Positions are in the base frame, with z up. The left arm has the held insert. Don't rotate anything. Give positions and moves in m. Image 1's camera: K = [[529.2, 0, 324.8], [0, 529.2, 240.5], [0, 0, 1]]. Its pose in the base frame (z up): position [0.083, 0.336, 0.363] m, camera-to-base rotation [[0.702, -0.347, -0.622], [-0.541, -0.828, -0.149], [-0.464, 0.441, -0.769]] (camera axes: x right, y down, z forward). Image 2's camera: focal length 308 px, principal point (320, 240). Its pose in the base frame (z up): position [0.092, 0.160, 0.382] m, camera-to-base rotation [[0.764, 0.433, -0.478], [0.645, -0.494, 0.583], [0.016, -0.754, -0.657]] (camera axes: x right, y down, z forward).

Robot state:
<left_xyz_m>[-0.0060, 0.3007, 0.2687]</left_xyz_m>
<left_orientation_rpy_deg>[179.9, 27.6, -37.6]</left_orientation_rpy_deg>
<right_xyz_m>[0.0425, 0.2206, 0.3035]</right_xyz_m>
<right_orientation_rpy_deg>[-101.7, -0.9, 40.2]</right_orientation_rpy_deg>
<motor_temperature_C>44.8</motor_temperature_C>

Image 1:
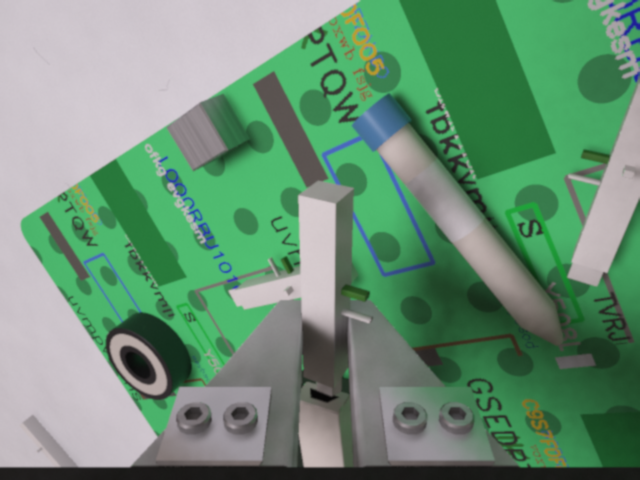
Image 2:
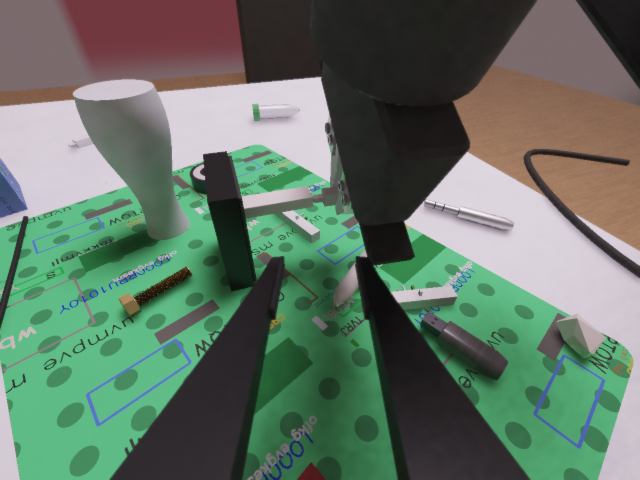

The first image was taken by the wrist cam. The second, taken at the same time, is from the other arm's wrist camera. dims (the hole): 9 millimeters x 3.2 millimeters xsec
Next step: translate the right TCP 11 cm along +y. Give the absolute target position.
[0.0425, 0.3306, 0.3035]
